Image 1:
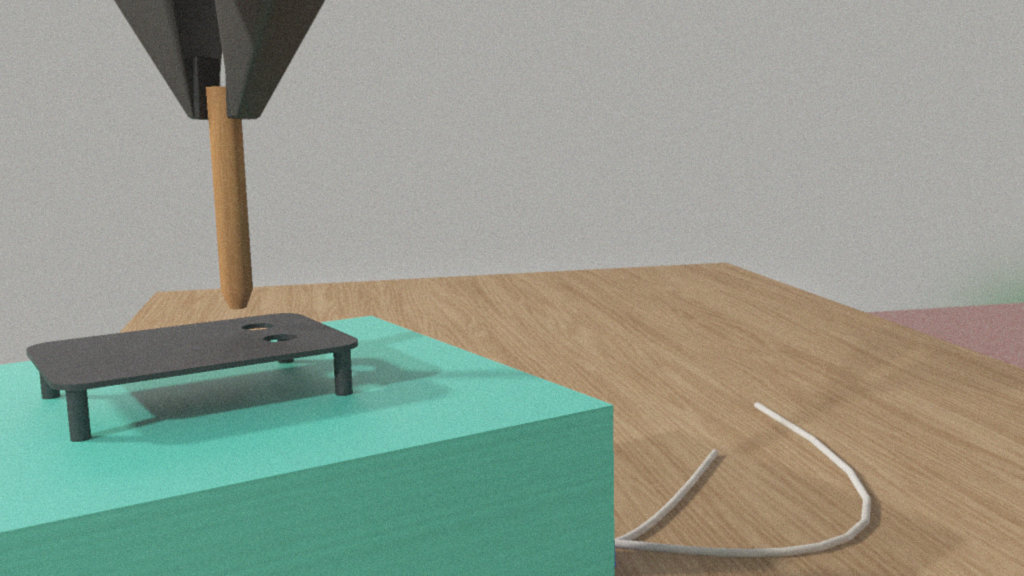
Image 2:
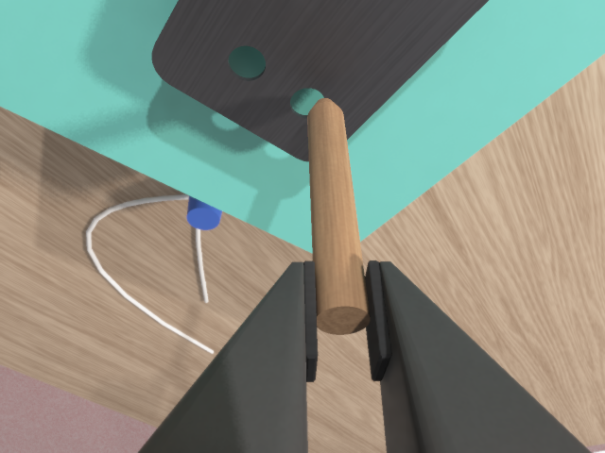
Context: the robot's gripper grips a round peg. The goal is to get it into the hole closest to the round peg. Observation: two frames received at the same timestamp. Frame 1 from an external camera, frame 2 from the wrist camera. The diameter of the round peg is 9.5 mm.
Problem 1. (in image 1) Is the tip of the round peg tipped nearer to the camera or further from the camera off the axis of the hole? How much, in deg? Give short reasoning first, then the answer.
If it were straight, the round peg would be seen about 80° from end-on
It's seen about 80° from end-on
Its back end leans 80 - 80 = 0°
Final answer: 0°

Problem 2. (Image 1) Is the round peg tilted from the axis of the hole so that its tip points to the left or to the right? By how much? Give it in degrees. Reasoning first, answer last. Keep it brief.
Tip at (238, 307)
50 mm back along its center line: (226, 141)
If it were straight, that would be at (226, 141)
The difference has a component of 0.1 px to the left
At about 3.5 px/mm, that's 0.1 / 3.5 = 0.0 mm
Its back end leans asin(0.0 / 50) = 0° that way
Final answer: 0°

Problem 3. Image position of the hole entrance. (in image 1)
(257, 326)

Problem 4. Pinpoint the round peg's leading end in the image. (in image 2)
(324, 106)

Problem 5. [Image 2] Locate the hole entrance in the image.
(307, 103)

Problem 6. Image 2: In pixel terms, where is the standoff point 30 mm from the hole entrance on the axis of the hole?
(310, 173)

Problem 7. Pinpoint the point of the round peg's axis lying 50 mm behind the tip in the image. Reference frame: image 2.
(336, 249)

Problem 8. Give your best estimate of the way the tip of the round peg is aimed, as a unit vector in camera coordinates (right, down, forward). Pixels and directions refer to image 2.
[-0.02, -0.74, 0.67]

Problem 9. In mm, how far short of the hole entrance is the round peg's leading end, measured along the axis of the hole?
6.2 mm

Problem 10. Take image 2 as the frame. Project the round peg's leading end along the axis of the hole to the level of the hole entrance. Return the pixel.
(323, 93)

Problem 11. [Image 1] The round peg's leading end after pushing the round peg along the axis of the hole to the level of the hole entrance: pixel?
(239, 327)

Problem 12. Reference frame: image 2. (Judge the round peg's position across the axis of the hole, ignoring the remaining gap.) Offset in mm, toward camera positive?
2.9 mm

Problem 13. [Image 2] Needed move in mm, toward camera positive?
-2.9 mm
